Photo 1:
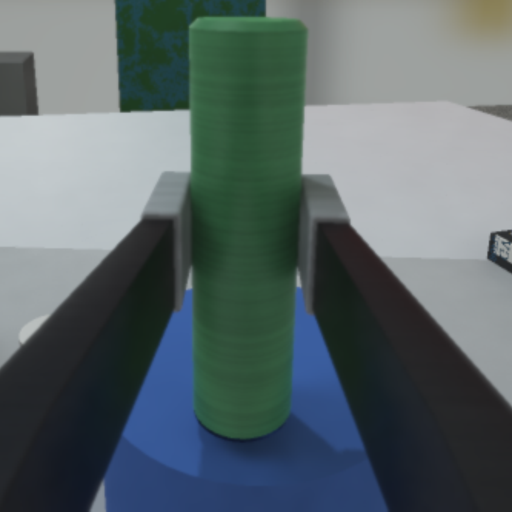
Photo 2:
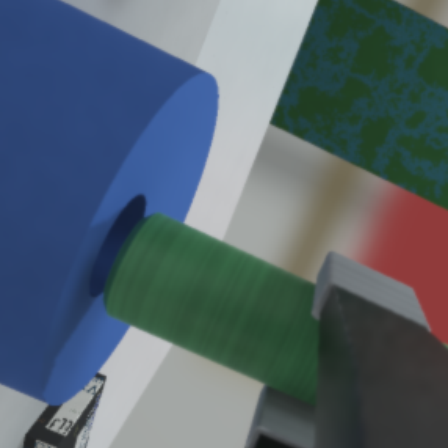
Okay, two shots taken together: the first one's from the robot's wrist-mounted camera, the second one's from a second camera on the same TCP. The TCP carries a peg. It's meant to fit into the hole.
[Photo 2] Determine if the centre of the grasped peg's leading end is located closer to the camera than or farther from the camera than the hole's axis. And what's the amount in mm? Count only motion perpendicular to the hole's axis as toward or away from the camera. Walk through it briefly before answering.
Photo 2: tip at (128, 260), hole at (119, 245)
Photo 1: tip at (241, 406), hole at (241, 405)
Let g be the gap along the axis, d the offset away from photo 2's camera, and s the offset downward in photo 2
s ≈ 2.4 mm
In photo 2 it looks 3.4 mm out along the axis: 0.97 g + 0.24 d = 3.4
In photo 1 it looks -0.5 mm out along the axis: 0.77 g + 0.6 d - 0.23 s = -0.5
Solving: g = 5.1 mm, d = -6.5 mm
Answer: 6.5 mm closer

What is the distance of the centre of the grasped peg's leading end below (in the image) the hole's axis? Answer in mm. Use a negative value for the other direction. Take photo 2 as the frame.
2.4
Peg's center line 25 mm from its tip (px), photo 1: (243, 329)
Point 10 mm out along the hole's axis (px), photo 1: (242, 376)
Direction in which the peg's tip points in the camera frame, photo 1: [-0.01, 0.96, 0.27]
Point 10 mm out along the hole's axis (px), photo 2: (156, 262)
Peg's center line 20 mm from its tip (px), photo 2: (204, 294)
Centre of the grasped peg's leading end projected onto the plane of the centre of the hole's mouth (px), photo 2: (108, 251)
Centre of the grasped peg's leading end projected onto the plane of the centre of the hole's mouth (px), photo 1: (241, 421)

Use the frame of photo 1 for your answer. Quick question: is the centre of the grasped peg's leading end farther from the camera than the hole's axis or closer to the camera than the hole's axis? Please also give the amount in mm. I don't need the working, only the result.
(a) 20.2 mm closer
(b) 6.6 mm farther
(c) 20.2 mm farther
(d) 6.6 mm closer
d

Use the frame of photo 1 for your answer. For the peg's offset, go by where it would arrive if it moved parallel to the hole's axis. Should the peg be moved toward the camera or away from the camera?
away from the camera
